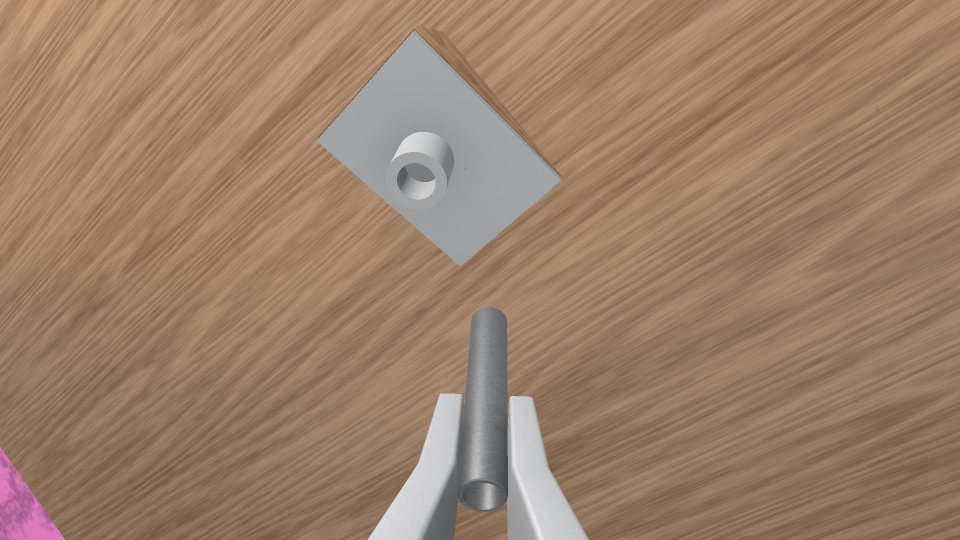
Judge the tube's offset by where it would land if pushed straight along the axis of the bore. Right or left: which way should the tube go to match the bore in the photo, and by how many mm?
Left, 33 mm

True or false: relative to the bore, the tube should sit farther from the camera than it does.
False

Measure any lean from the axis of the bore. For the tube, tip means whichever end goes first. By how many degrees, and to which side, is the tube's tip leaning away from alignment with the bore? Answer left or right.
3 degrees, left
